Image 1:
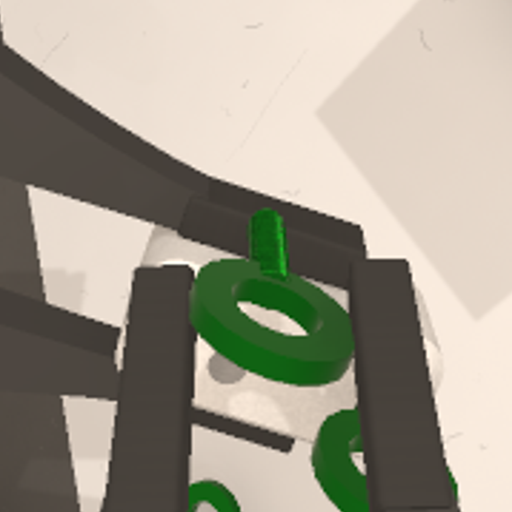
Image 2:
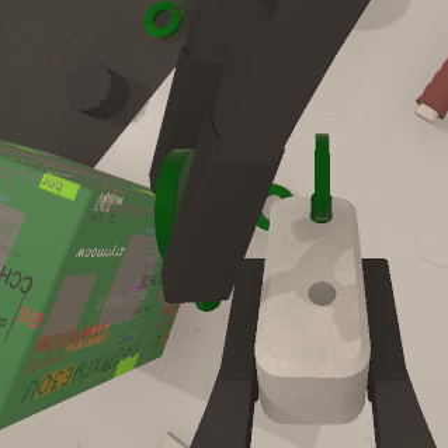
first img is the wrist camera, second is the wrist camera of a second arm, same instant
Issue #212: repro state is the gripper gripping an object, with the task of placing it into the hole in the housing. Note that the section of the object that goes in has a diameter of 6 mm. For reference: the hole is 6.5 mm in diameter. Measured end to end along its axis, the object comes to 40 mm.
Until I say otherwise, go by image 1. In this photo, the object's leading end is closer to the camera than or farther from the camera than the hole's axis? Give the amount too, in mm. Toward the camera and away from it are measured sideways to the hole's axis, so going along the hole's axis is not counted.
closer, 25.0 mm

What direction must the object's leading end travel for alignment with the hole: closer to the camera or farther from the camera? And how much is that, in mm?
farther, 25.0 mm
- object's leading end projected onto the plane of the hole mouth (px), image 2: (209, 301)
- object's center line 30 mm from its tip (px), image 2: (183, 201)

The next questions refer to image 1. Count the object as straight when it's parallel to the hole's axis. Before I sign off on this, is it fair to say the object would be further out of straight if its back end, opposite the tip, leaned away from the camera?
No
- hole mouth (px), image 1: (227, 366)
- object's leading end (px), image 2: (209, 300)

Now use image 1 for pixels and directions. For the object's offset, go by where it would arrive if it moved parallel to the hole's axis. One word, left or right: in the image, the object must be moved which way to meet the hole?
left

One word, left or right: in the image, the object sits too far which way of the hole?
right
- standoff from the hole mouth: 0.3 mm
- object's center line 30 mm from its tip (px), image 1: (272, 325)
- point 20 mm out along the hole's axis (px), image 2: (323, 231)
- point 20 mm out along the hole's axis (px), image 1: (223, 452)
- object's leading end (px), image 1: (266, 225)
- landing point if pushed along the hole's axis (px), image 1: (266, 224)

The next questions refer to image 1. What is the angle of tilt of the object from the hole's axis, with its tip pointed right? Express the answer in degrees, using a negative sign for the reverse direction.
-1
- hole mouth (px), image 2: (322, 293)
